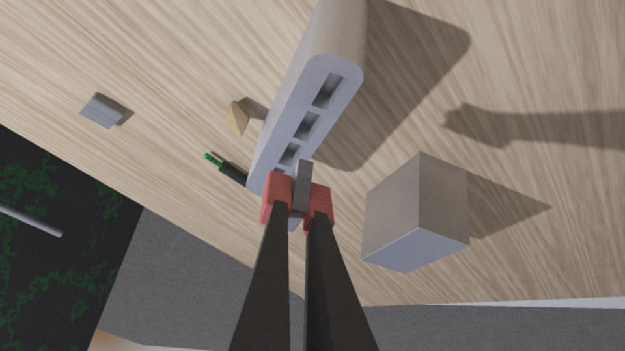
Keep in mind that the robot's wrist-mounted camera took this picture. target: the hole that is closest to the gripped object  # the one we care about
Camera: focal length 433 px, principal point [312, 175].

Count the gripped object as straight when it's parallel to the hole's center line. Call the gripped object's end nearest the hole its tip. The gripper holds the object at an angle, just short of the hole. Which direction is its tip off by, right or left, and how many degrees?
Left, 1.9 degrees
